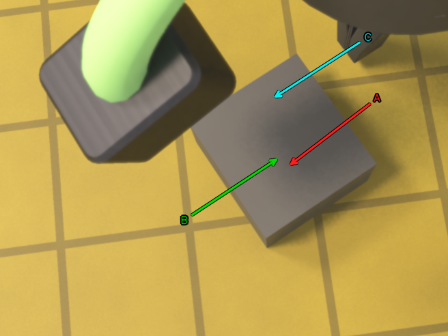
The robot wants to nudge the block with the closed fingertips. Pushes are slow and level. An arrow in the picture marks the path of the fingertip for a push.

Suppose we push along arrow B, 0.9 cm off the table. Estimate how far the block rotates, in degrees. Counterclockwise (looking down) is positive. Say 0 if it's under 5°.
0
